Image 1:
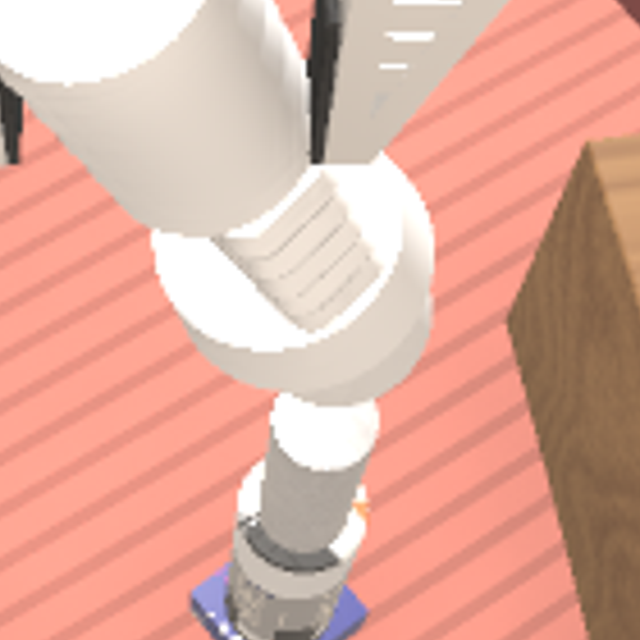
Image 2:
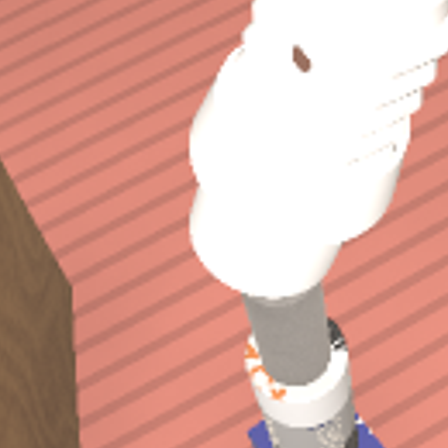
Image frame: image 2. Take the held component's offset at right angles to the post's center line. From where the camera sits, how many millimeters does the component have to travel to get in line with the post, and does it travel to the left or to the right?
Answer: 1.0 mm, to the right
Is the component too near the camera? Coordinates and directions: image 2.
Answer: Yes
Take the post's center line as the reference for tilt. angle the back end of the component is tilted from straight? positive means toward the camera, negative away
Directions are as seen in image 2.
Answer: -2°
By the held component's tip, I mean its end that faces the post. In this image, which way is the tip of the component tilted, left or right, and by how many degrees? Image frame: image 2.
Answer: Left, 19 degrees
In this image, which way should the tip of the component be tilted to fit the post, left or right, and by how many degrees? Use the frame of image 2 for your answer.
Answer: Right, 19 degrees
